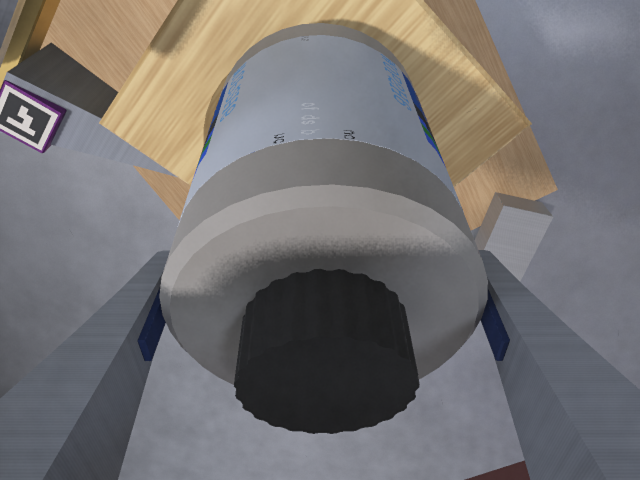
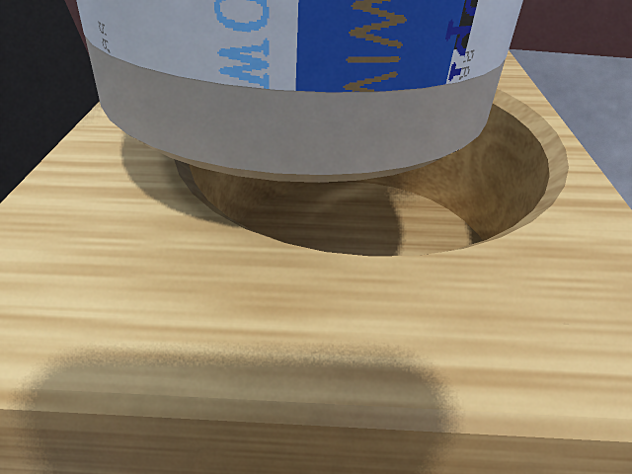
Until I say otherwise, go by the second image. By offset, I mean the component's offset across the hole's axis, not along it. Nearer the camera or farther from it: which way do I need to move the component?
Farther from it.
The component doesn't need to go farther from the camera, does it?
Yes, it does.
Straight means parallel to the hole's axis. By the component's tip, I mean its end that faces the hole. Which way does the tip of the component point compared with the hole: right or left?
Left
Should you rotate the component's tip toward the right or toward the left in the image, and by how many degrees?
Toward the right, 3°
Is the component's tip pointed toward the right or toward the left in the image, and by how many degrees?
Toward the left, 3°
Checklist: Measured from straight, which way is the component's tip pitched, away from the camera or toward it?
The tip is pitched 5° toward the camera.
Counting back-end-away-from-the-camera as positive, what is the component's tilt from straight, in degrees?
5 degrees
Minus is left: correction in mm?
10.8 mm
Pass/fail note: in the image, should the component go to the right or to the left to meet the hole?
To the right
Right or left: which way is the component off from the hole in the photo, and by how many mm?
Left, 10.8 mm
